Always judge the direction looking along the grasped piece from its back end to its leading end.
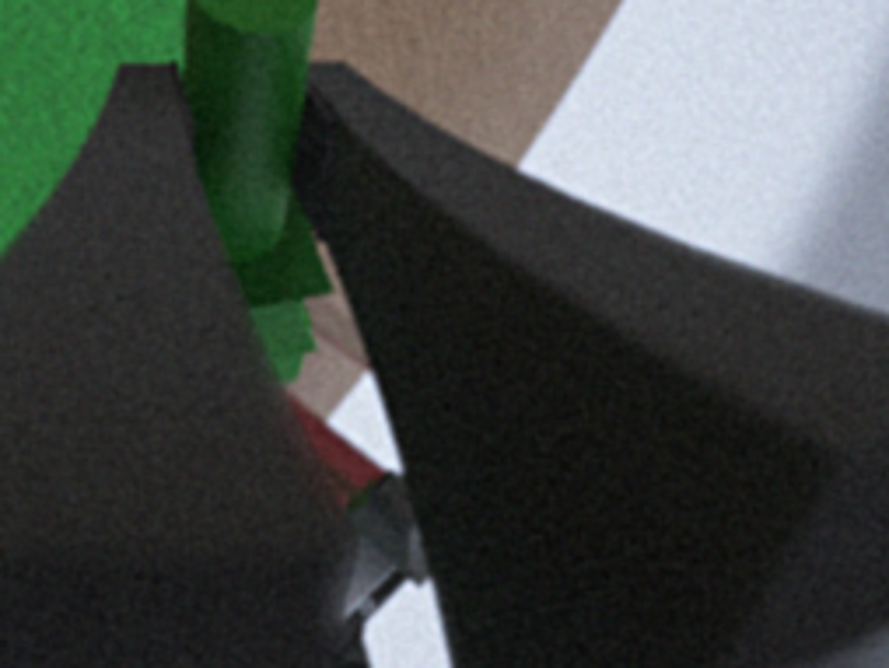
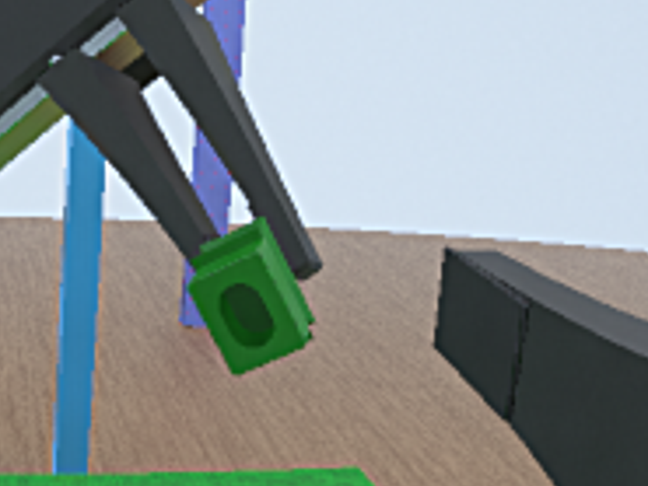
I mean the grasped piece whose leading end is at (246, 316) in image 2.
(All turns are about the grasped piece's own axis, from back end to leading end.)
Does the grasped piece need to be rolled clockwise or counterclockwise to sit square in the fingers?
Clockwise
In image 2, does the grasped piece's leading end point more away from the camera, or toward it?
Toward
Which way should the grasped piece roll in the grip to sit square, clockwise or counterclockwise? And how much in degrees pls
Clockwise, 9°
